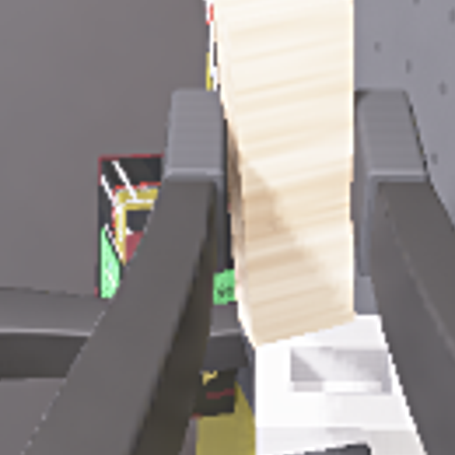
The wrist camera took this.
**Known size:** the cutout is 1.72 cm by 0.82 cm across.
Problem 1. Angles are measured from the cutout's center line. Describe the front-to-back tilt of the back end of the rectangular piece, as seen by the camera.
Leaning away from the camera
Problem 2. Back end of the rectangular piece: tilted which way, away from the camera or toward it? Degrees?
Away from the camera, 19°
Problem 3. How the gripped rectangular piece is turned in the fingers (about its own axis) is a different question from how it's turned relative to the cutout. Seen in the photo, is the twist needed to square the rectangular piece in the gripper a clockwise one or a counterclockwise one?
It's a clockwise twist.
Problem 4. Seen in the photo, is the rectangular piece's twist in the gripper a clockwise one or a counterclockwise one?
It's a counterclockwise twist.
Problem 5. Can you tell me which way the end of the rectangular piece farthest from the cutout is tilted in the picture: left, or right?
Left
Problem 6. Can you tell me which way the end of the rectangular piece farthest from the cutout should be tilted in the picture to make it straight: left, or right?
Right
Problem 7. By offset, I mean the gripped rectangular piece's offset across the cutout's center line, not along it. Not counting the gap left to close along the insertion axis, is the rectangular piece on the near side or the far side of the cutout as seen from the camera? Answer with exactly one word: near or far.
near
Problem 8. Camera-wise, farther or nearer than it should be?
Nearer
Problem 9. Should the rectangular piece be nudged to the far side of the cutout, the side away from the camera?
Yes
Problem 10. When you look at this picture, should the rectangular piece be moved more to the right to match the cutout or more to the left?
right
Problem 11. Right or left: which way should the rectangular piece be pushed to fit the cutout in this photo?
It should be pushed to the right.
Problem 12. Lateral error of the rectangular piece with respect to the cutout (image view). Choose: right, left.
Left
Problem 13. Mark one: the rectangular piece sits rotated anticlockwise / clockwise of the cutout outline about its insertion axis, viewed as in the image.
anticlockwise
